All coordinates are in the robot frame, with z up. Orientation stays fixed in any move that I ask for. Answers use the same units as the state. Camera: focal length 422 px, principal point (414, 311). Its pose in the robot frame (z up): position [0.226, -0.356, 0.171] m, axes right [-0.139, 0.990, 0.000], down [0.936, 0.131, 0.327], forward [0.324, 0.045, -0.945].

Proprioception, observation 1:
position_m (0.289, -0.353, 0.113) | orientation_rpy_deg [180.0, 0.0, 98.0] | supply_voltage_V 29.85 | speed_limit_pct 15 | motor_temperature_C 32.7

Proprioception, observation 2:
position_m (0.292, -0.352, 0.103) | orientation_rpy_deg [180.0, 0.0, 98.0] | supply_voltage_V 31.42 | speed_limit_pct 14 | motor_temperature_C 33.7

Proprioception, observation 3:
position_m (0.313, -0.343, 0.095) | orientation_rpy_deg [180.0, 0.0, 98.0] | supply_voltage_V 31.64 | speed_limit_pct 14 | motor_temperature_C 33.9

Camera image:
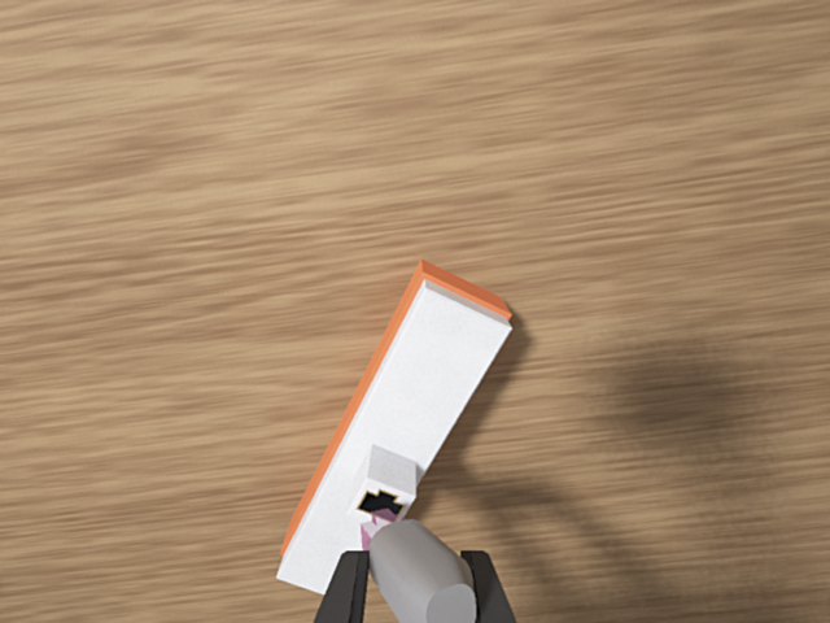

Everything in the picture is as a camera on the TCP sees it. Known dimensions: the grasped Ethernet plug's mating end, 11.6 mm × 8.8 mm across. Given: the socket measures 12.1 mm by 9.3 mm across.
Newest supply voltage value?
31.64 V

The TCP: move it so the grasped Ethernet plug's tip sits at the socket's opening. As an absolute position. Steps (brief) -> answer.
Now at (0.313, -0.343, 0.095)
Move by (0.002, -0.001, -0.011)
x: 0.313 + 0.002 = 0.315
y: -0.343 - 0.001 = -0.344
z: 0.095 - 0.011 = 0.084
=> (0.315, -0.344, 0.084)

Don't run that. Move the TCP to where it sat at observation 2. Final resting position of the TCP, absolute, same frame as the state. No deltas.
(0.292, -0.352, 0.103)
